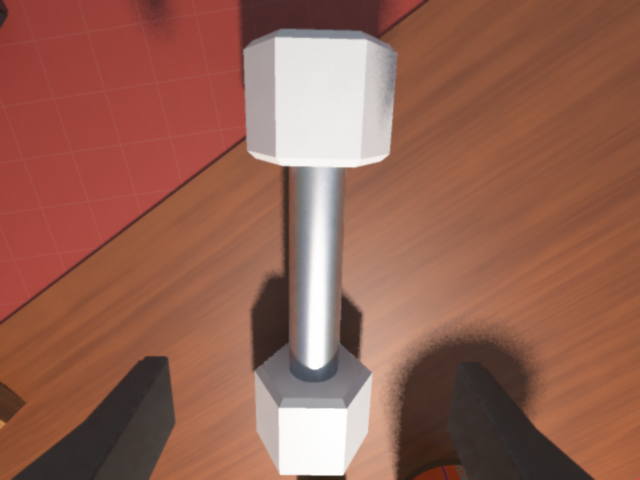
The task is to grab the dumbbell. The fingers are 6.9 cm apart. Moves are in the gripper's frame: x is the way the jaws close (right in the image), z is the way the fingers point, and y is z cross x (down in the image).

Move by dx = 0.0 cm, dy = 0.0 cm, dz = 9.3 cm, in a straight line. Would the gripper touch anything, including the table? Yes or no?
No

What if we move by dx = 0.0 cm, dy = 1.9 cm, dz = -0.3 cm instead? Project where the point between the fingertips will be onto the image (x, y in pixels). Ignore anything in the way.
(311, 461)

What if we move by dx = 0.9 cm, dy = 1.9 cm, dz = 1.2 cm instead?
(343, 418)
